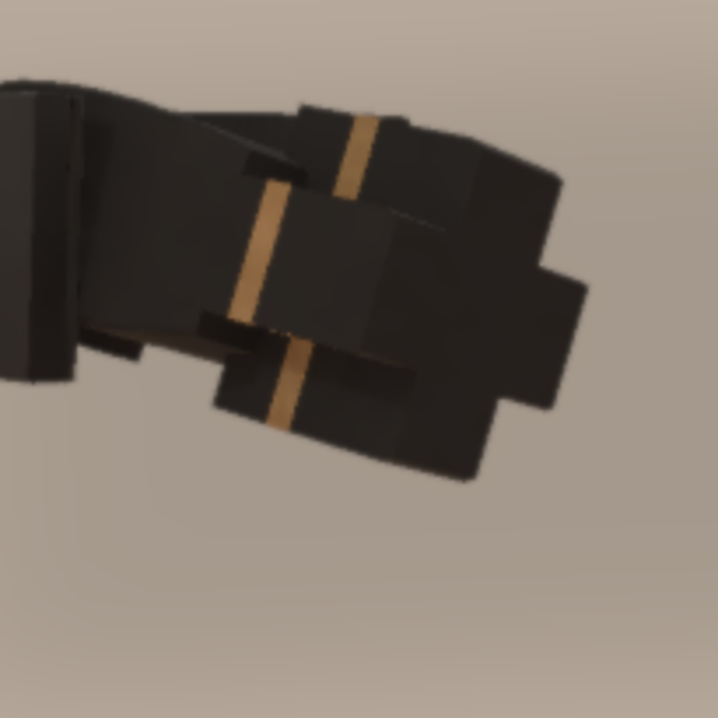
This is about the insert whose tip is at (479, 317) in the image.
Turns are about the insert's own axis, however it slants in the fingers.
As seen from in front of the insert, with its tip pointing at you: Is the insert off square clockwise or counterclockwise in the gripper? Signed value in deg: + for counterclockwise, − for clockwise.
-13
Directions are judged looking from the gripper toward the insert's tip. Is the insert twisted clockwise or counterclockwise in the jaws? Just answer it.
counterclockwise
